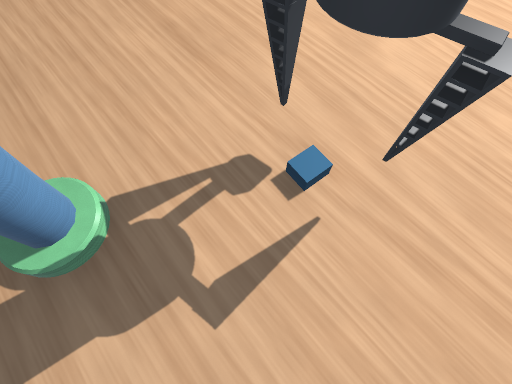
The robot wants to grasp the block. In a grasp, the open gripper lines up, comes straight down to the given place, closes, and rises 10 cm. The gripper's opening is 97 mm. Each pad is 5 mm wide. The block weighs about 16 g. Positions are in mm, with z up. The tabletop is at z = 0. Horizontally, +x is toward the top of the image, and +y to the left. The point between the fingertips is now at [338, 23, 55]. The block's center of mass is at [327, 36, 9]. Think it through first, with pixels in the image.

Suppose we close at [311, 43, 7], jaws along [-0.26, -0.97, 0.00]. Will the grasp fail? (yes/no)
Open fingertips: [255, 171] and [353, 194]
Their height above the table: 7 mm
Way in: clear.
The fingers overlap it by 11 mm from their tips.
They meet a corner or a slope.
That's too steep for friction to hold.
Answer: yes
